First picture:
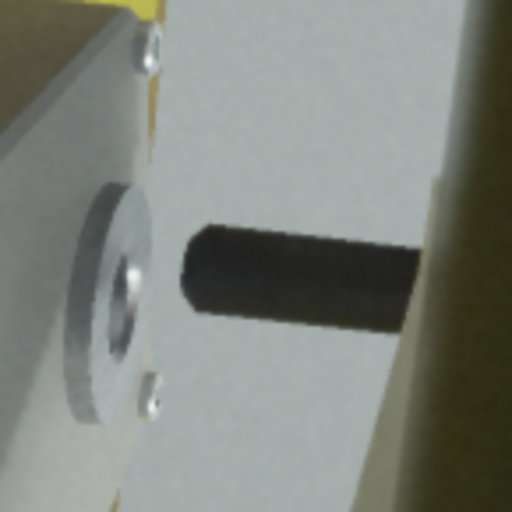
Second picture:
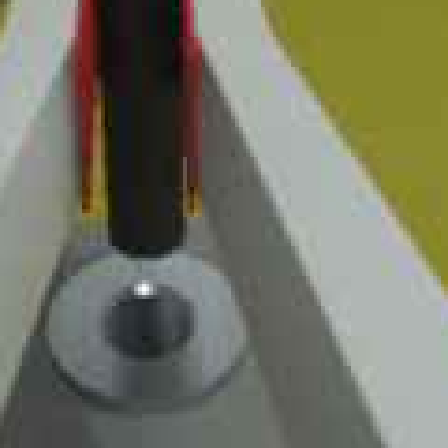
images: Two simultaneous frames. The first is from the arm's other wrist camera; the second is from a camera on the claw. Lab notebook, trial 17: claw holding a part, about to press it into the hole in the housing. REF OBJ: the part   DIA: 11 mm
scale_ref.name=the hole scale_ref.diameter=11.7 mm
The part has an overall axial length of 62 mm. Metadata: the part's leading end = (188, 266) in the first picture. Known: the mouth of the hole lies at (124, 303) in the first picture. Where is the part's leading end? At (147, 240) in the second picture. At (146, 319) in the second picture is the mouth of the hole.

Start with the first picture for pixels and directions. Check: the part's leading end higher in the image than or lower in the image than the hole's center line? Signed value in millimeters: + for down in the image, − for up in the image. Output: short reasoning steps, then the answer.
Leading end at (188, 266), hole at (124, 303)
Gap along the axis ≈ 5.0 mm
Pushed straight in, it lands at (145, 262)
Its miss has a component of 42.2 px up in the image
Scale that way ≈ 8.66 px/mm
Offset = 42.2 / 8.66 = 4.9 mm
Final answer: -4.9
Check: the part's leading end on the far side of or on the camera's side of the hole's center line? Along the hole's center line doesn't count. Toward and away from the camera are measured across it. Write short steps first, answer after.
The first picture: leading end at (188, 266), hole at (124, 303)
The second picture: leading end at (147, 240), hole at (146, 319)
Let g be the gap along the axis, d the offset away from the first picture's camera, and s the offset downward in the first picture
s ≈ -4.9 mm
In the first picture it looks 6.6 mm out along the axis: 0.98 g + 0.21 d = 6.6
In the second picture it looks 0.6 mm across the axis (right is positive): 0.55 d + 0.83 s = 0.6
Solving: g = 4.9 mm, d = 8.5 mm
Final answer: far side
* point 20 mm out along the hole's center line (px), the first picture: (307, 317)
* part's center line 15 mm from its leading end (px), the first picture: (314, 280)
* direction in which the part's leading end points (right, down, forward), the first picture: [-0.99, -0.12, -0.09]
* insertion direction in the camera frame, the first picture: [-0.99, -0.09, -0.13]
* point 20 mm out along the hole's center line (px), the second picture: (141, 199)
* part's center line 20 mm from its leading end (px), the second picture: (142, 127)
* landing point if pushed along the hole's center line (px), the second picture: (148, 268)
